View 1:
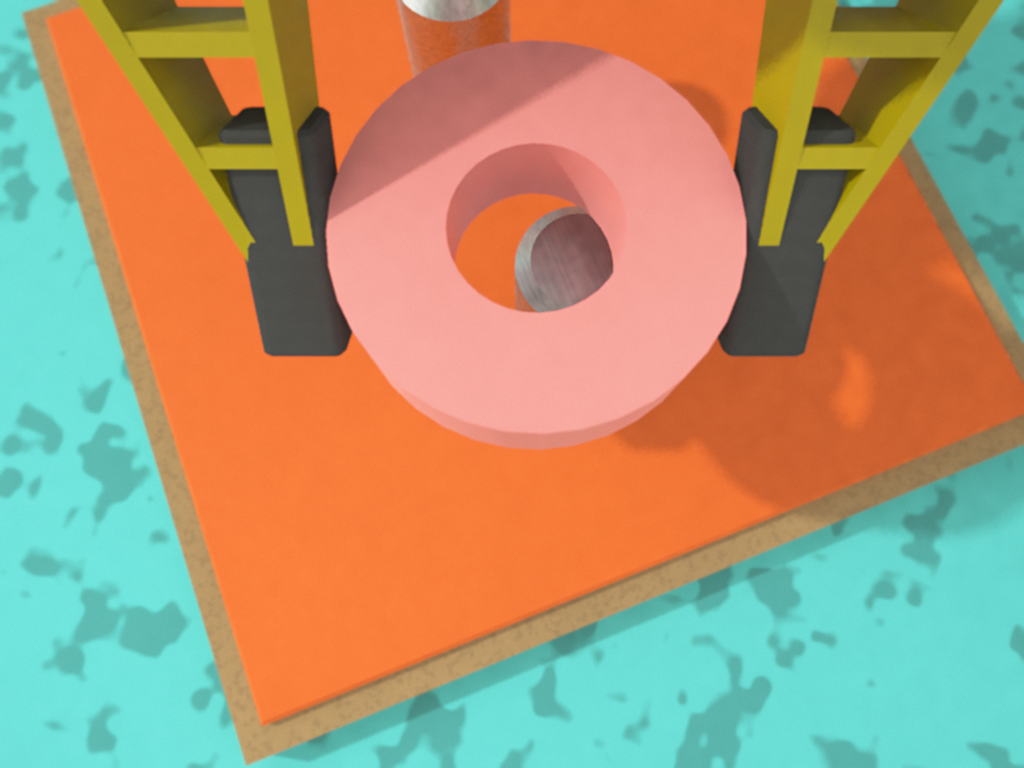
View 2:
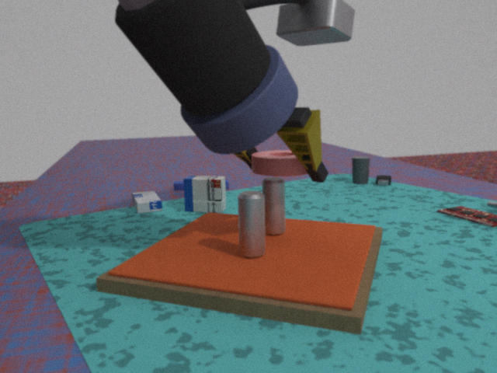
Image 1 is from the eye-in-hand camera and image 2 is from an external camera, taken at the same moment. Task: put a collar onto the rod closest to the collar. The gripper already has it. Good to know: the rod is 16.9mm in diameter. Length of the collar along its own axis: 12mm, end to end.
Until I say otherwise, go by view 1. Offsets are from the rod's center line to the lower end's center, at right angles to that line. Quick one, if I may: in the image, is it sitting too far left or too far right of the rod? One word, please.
left

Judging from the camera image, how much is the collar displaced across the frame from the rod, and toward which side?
5.6 mm toward the left

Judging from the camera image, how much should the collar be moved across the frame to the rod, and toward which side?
5.6 mm toward the right

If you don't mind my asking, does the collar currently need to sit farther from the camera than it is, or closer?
farther
